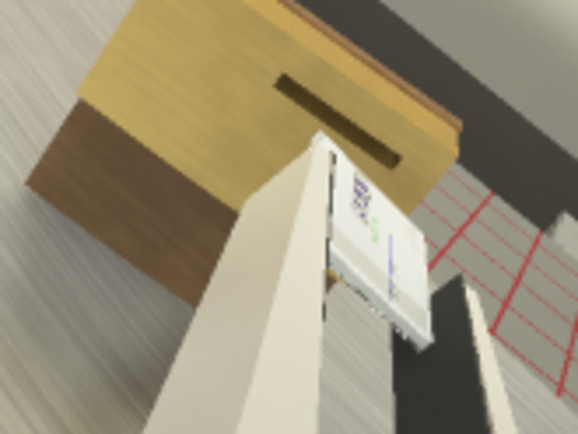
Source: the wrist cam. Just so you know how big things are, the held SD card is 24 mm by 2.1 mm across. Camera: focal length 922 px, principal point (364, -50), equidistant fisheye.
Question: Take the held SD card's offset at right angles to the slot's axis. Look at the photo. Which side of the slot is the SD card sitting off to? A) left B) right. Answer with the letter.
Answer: B
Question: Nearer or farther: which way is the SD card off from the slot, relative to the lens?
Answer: Farther
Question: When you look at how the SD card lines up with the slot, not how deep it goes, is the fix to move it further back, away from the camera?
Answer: No
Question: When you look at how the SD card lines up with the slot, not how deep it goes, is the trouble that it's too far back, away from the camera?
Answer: Yes
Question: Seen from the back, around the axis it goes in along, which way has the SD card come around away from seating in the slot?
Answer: Clockwise
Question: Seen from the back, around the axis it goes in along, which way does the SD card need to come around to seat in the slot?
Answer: Counterclockwise
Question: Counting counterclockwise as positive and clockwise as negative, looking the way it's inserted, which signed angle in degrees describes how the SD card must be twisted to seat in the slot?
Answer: 12°
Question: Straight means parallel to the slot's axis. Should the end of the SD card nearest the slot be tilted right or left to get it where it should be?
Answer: right
